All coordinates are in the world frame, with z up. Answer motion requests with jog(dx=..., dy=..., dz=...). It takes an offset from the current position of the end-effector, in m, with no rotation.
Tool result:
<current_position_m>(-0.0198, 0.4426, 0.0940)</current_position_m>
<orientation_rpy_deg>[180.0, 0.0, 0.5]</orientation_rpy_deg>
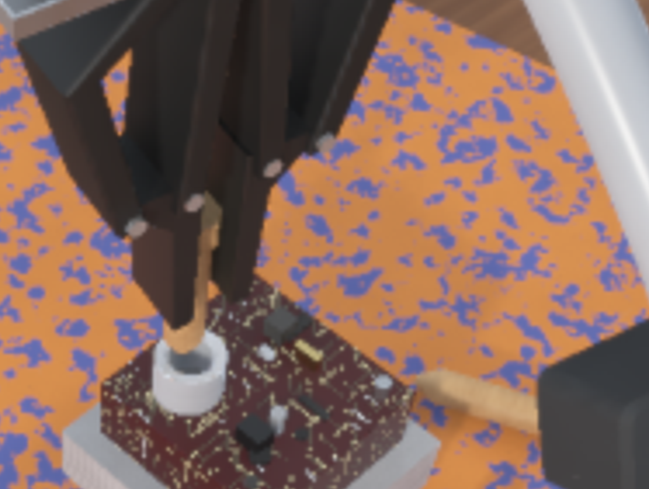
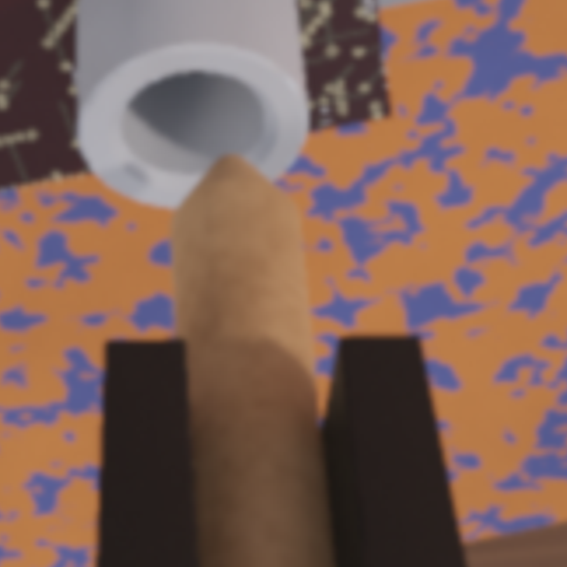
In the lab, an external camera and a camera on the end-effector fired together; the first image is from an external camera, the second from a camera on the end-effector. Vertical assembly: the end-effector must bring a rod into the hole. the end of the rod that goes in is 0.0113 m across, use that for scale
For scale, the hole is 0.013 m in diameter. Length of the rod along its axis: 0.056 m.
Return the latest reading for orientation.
[180.0, 0.0, 0.5]
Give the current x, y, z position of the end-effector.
(-0.0198, 0.4426, 0.0940)
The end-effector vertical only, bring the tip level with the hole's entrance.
jog(dx=0.0000, dy=0.0000, dz=-0.0040)
